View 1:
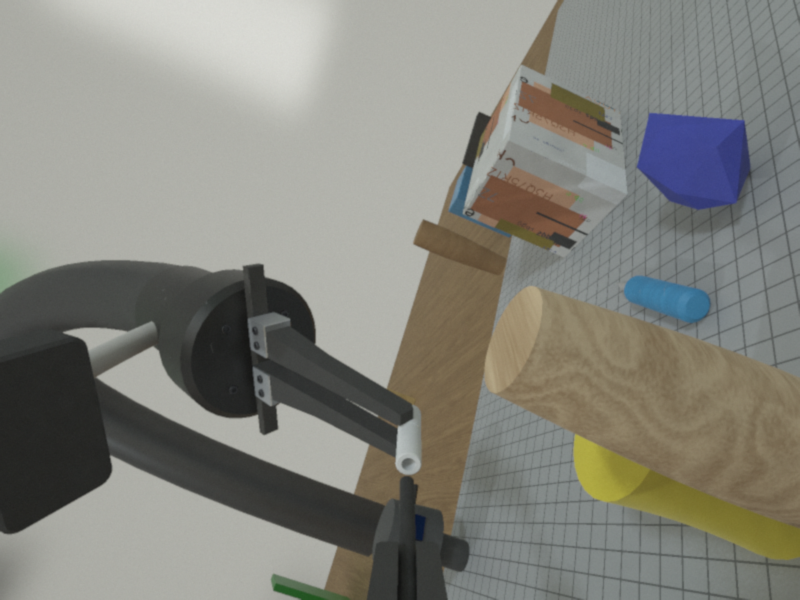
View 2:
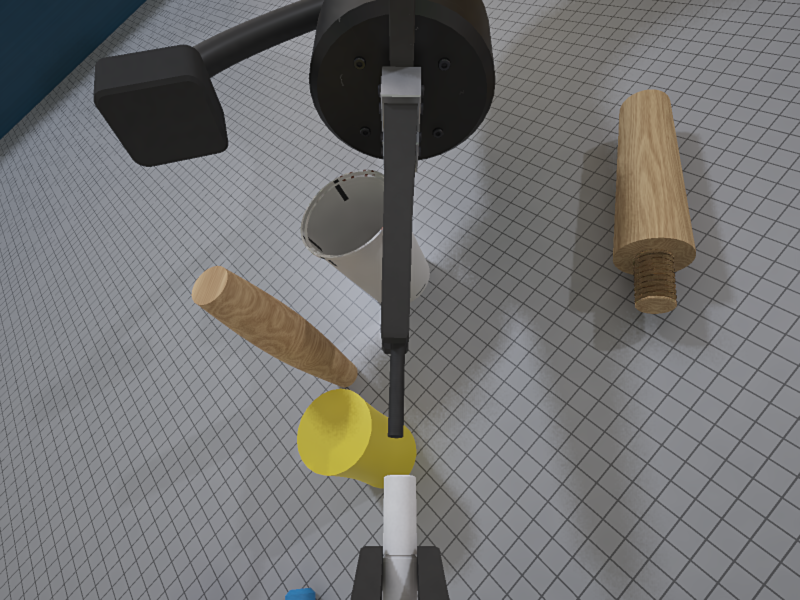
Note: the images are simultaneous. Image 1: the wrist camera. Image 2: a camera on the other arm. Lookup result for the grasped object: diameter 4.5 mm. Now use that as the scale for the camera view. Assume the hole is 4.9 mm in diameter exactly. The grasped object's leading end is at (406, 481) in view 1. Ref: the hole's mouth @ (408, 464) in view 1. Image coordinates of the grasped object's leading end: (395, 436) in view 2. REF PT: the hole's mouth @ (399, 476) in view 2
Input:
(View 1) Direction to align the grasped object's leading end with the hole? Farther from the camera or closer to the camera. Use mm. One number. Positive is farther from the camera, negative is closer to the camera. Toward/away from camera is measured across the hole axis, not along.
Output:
1.2

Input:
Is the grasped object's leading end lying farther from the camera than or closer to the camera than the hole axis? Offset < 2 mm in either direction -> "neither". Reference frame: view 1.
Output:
neither

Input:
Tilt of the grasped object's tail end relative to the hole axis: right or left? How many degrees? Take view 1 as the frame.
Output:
right, 1.3°
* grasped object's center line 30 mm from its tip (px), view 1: (407, 563)
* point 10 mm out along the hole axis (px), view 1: (408, 484)
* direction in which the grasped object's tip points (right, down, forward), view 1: [0.01, -0.29, 0.96]
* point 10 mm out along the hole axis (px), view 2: (399, 438)
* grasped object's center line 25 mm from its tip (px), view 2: (397, 353)
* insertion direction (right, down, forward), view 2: [0.00, 0.89, -0.45]
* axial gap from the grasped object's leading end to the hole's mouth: 10.5 mm
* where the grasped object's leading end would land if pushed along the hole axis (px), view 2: (395, 476)
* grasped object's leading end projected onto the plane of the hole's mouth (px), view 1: (407, 461)

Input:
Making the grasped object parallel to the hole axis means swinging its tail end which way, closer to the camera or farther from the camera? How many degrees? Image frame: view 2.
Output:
closer, 1.3°
